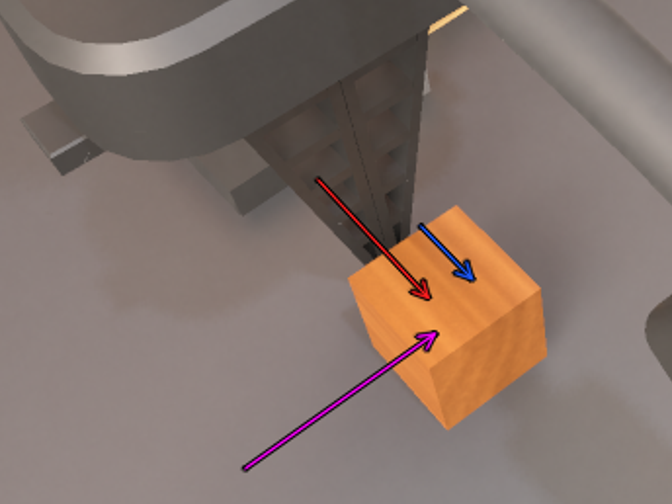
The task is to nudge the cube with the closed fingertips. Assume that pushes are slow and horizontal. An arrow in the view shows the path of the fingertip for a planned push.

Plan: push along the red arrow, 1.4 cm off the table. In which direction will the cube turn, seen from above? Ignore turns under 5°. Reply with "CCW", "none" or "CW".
none
